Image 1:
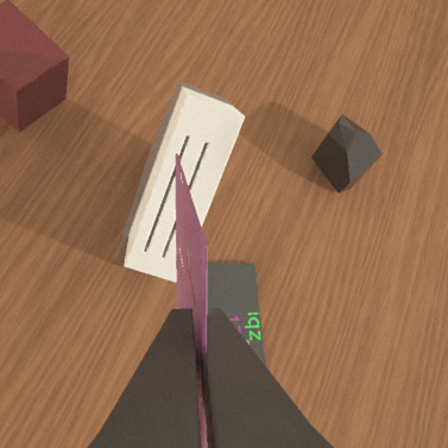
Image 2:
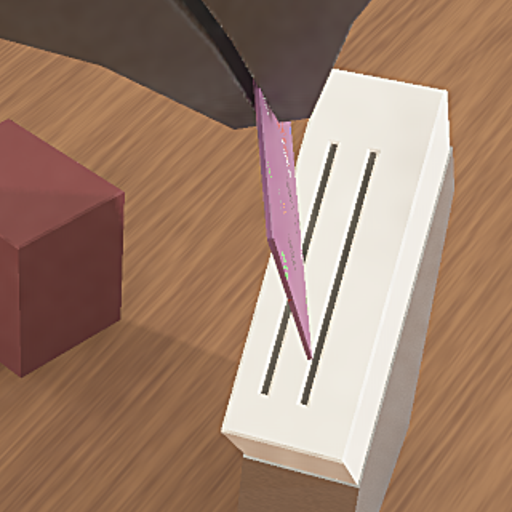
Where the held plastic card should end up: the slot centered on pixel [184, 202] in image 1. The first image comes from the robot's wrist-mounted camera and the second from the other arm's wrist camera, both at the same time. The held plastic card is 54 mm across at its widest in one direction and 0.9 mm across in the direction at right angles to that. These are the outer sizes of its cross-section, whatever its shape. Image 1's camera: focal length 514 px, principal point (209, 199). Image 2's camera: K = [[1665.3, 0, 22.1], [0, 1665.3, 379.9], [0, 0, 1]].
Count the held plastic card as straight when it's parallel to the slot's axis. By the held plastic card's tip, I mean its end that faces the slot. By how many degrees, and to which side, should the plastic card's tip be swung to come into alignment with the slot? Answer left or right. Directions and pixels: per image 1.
2 degrees, right

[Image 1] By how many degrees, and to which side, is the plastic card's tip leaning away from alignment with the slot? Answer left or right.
2 degrees, left

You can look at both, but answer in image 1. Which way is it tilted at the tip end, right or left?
left

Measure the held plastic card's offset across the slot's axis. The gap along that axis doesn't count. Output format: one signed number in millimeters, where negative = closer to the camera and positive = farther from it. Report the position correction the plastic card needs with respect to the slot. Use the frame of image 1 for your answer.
3

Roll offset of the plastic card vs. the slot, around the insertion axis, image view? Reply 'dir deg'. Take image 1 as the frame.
ccw 20

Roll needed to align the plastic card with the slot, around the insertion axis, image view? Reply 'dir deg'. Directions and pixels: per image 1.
cw 20

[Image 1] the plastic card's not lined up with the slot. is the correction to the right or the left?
to the right

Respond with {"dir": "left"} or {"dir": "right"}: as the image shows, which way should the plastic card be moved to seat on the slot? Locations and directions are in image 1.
{"dir": "right"}
